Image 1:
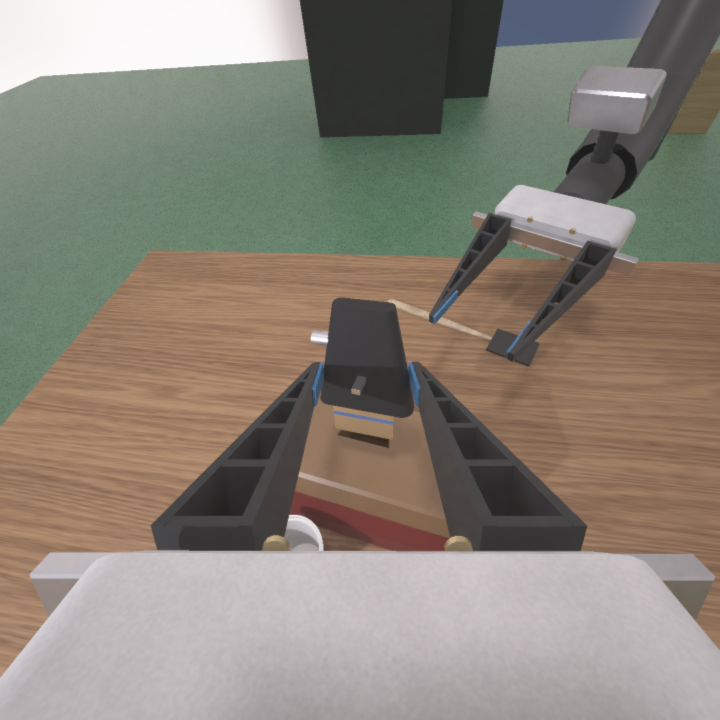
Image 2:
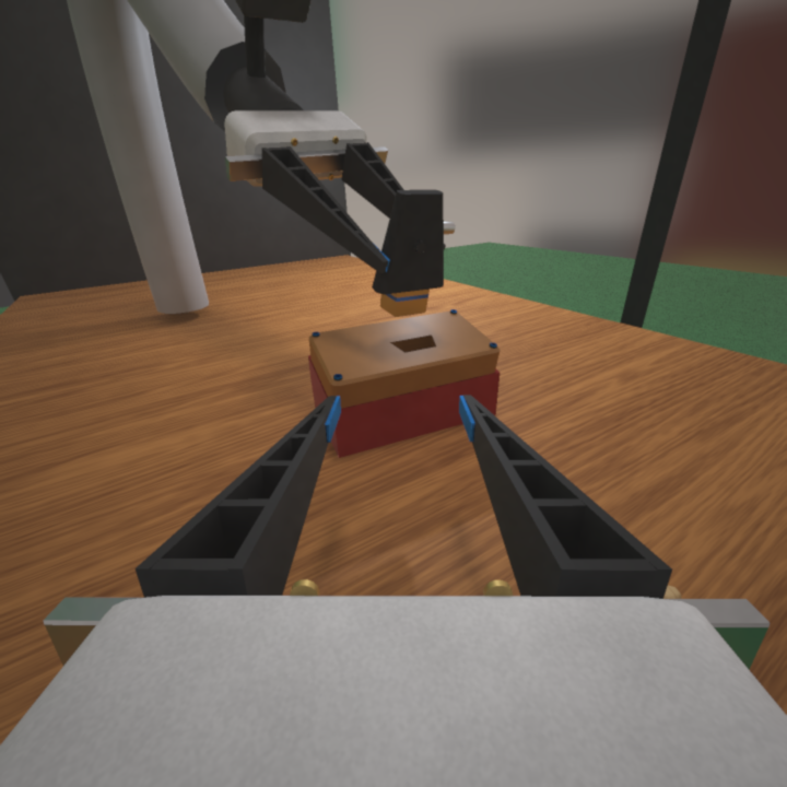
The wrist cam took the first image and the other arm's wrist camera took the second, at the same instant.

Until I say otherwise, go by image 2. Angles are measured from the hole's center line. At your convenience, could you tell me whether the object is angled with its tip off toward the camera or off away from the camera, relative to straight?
Away
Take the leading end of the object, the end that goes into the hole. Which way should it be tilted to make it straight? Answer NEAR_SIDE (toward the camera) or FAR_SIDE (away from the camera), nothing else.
NEAR_SIDE
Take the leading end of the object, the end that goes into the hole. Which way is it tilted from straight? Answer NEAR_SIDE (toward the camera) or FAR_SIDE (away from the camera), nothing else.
FAR_SIDE
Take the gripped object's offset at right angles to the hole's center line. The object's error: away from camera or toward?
Away from the camera.
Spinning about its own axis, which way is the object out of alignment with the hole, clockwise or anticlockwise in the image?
It's out anticlockwise.
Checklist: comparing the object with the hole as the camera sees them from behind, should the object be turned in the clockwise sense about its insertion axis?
Yes
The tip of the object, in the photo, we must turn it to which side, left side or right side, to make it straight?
right
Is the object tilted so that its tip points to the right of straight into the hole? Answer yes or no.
no
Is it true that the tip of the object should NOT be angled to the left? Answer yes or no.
yes
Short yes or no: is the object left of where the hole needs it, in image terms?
Yes
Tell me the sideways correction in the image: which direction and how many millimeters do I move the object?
Right, 9.0 mm
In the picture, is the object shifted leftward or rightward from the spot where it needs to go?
It's shifted leftward.
